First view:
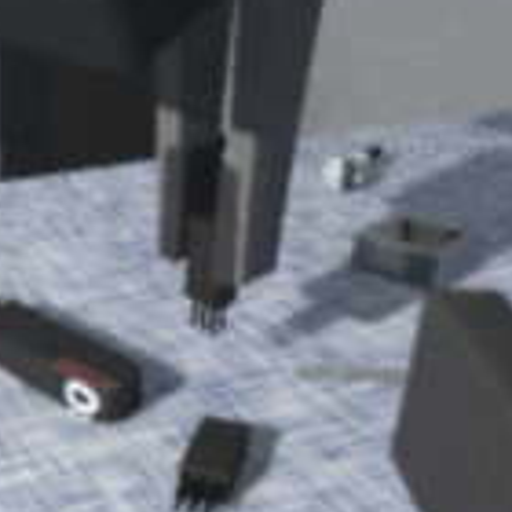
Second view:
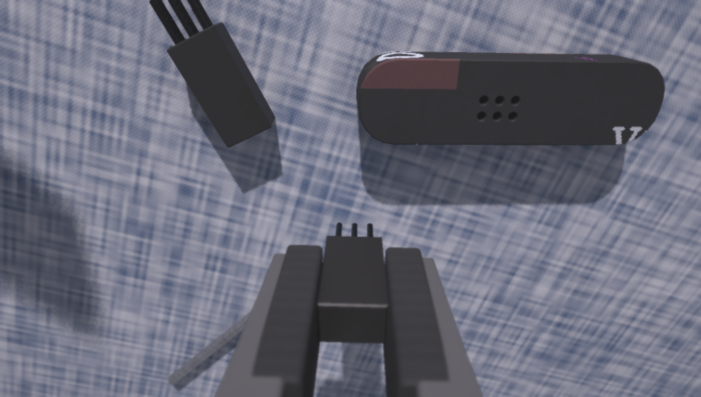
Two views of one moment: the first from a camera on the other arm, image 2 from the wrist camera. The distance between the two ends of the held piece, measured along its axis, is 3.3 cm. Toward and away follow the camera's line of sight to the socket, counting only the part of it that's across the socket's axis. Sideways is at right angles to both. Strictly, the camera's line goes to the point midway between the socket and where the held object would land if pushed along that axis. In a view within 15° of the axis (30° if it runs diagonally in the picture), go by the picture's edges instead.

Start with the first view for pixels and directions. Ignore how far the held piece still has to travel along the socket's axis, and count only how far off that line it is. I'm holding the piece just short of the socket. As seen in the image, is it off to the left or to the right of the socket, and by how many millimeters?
To the right, 41.7 mm
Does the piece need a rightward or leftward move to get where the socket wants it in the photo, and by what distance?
Leftward, 41.7 mm
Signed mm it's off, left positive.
-41.7 mm
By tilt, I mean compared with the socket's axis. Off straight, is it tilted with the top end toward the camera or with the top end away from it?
Top toward
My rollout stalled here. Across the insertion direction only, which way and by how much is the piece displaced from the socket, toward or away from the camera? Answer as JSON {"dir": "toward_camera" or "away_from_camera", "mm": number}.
{"dir": "toward_camera", "mm": 1.8}
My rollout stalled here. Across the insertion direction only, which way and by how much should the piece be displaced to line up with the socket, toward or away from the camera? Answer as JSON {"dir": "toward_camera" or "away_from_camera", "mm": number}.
{"dir": "away_from_camera", "mm": 1.8}
